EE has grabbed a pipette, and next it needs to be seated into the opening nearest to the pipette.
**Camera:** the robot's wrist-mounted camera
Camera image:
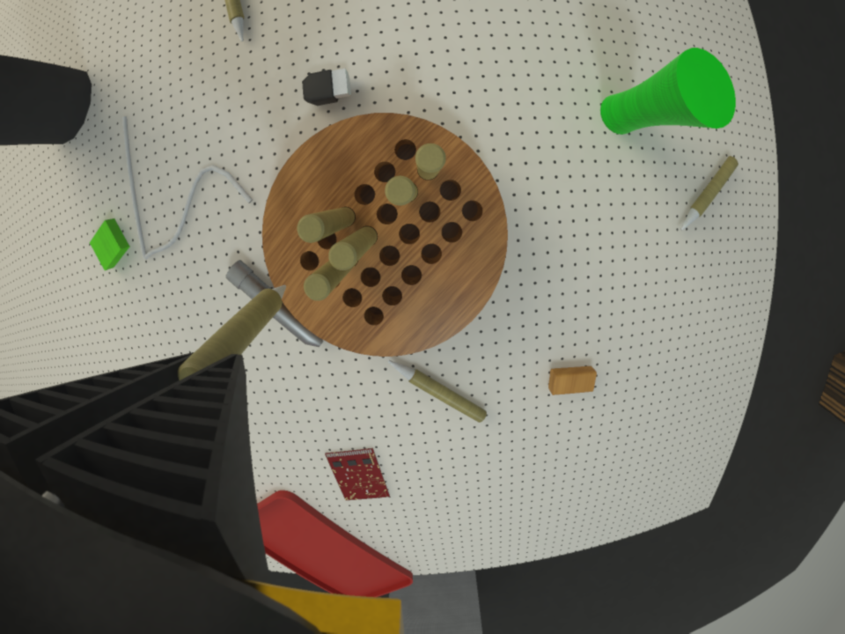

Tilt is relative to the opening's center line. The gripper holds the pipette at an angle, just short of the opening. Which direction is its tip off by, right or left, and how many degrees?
Left, 2.6 degrees
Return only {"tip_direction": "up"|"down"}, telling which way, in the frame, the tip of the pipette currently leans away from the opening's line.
{"tip_direction": "up"}
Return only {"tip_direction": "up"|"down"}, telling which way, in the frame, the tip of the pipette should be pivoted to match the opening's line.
{"tip_direction": "down"}
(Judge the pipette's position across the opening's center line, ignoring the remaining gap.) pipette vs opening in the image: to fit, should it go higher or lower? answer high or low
high
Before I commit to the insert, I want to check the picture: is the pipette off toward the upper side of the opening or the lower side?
It's off toward the lower side in the picture.
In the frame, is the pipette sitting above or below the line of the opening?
Below
